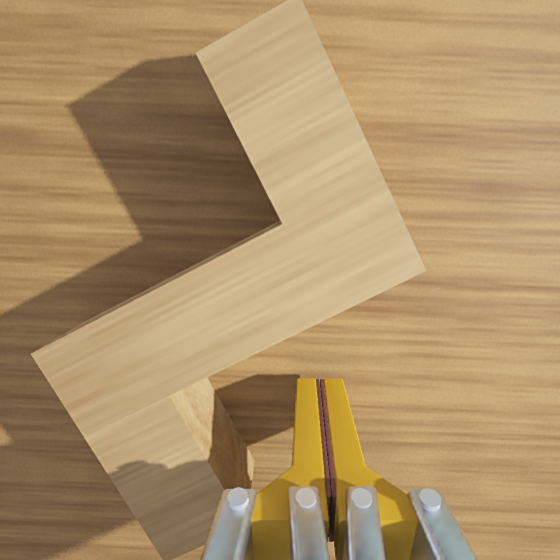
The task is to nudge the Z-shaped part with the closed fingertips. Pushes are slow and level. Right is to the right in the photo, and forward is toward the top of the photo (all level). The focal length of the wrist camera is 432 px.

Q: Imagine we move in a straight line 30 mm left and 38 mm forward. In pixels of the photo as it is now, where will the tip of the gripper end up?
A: (222, 282)

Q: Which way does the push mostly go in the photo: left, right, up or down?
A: up

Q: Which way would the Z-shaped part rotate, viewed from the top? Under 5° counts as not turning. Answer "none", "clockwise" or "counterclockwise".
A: none
